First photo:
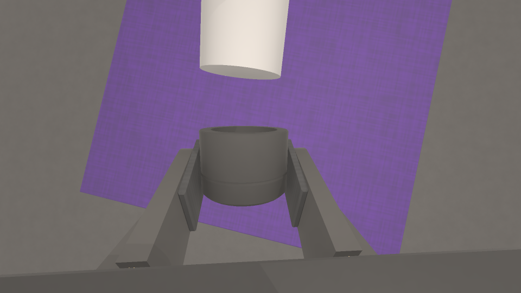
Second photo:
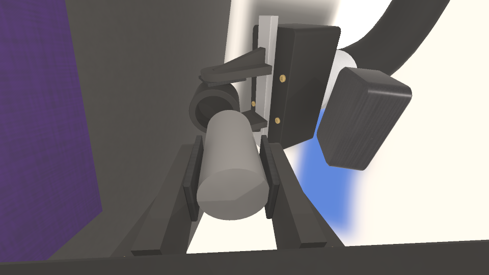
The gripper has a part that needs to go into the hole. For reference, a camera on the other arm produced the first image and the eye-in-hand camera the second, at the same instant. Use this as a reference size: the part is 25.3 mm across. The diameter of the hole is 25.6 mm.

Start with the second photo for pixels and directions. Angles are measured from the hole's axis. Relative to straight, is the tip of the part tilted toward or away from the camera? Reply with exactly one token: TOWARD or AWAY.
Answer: AWAY
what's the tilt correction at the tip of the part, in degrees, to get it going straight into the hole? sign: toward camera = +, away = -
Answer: +5°
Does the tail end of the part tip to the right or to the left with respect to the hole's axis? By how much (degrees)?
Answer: Right, 2°
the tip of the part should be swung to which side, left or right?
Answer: right
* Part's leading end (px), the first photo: (241, 73)
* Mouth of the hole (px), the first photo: (244, 129)
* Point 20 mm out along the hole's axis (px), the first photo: (244, 74)
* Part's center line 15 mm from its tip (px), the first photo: (244, 21)
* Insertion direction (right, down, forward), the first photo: [-0.01, 0.98, 0.18]
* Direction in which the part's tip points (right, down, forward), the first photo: [-0.10, 0.97, 0.22]
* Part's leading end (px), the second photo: (229, 130)
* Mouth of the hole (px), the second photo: (214, 114)
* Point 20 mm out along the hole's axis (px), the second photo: (212, 130)
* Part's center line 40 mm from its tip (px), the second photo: (232, 178)
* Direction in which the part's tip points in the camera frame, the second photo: [-0.10, -0.50, 0.86]
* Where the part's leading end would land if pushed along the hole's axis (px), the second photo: (229, 115)
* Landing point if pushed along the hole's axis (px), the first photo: (241, 131)
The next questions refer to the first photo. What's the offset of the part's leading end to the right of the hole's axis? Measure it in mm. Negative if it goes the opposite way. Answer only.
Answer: -1
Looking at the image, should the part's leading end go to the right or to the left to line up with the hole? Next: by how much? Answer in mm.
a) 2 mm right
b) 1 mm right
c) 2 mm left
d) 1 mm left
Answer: b
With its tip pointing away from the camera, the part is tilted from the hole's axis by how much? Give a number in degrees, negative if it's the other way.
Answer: 3
